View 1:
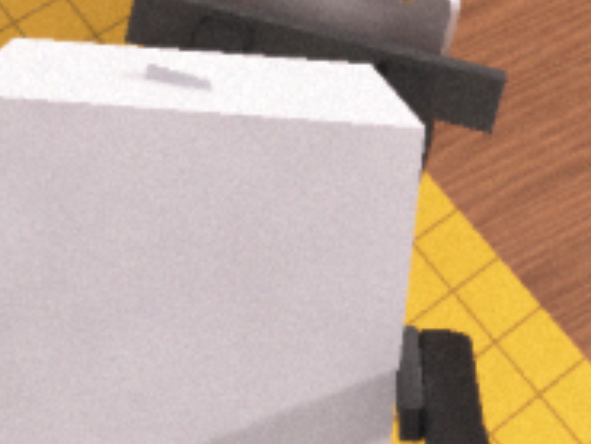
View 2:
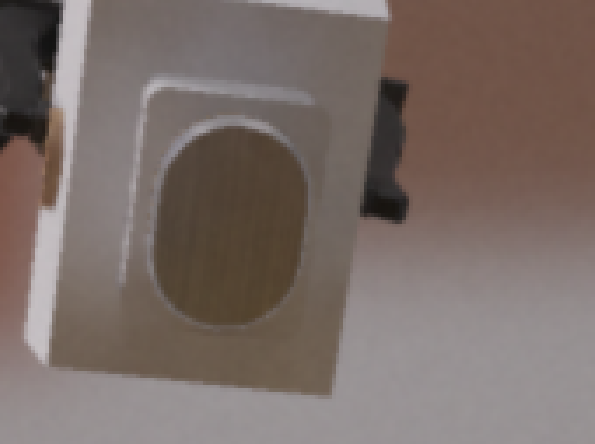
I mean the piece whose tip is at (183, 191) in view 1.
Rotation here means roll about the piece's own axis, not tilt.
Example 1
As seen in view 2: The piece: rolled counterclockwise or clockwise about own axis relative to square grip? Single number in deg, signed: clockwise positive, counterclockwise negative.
-6
